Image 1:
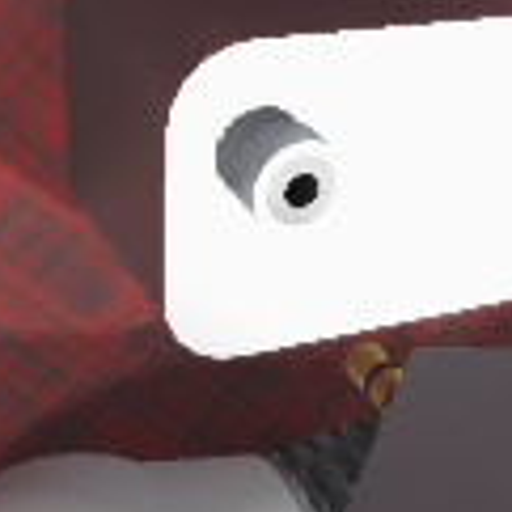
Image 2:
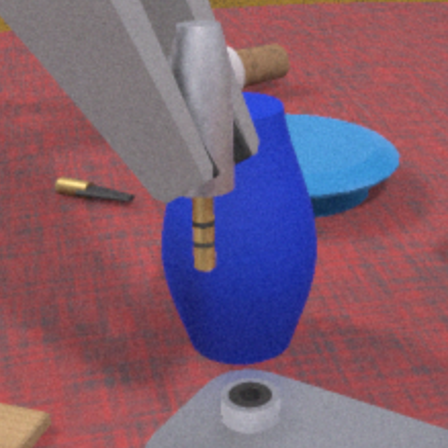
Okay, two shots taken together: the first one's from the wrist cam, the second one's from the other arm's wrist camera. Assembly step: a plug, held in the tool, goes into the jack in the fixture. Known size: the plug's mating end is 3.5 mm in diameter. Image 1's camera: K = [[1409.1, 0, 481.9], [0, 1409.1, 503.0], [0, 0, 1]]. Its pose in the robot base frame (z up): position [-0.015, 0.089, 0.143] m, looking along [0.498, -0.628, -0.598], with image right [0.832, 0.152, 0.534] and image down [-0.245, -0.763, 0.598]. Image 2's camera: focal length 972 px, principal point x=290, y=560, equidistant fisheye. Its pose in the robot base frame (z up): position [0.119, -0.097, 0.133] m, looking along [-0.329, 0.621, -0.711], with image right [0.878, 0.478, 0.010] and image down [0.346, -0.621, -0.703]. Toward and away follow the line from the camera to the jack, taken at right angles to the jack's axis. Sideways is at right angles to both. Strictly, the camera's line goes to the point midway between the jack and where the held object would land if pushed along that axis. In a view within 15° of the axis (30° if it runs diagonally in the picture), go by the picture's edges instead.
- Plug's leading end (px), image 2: x=205, y=268
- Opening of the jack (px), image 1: x=301, y=190

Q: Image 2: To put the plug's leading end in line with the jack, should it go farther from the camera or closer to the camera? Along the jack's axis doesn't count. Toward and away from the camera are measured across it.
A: Closer
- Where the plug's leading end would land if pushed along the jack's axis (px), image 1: x=238, y=221
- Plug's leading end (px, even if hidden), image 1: x=360, y=357
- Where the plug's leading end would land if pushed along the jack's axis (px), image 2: x=210, y=390

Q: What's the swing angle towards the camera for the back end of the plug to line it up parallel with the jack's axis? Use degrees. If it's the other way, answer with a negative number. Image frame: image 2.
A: 6

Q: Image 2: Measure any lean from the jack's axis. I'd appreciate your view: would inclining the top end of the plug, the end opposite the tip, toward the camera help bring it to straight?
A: Yes
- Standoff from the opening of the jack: 24.7 mm
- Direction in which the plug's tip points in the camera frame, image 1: [-0.51, -0.54, 0.67]
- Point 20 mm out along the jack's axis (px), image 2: x=248, y=296
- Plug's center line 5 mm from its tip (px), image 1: x=386, y=384

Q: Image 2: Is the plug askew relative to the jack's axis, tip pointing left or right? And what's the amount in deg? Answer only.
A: 0°

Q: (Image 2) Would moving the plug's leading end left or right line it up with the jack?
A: Right

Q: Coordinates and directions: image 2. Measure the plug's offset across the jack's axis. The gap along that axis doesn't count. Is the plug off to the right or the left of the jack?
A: It's off to the left.
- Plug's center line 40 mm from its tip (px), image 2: x=198, y=26
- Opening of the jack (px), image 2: x=250, y=394
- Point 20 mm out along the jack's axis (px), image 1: x=403, y=293
